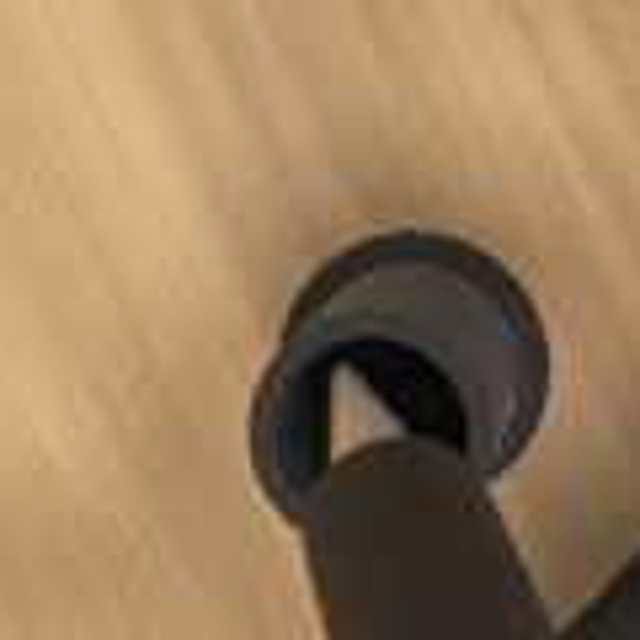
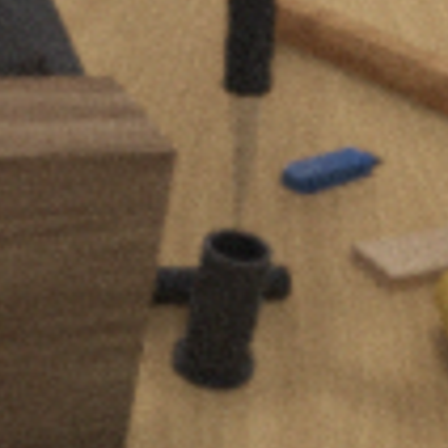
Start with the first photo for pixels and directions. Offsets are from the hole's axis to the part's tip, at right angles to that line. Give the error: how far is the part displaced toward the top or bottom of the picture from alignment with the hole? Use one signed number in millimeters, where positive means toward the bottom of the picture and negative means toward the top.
-4.2 mm
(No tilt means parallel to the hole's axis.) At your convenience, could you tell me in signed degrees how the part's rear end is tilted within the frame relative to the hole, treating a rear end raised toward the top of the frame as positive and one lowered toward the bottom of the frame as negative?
-7°
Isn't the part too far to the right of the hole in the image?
No
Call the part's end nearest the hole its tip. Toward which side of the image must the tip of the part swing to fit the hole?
Right
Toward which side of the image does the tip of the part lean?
Left
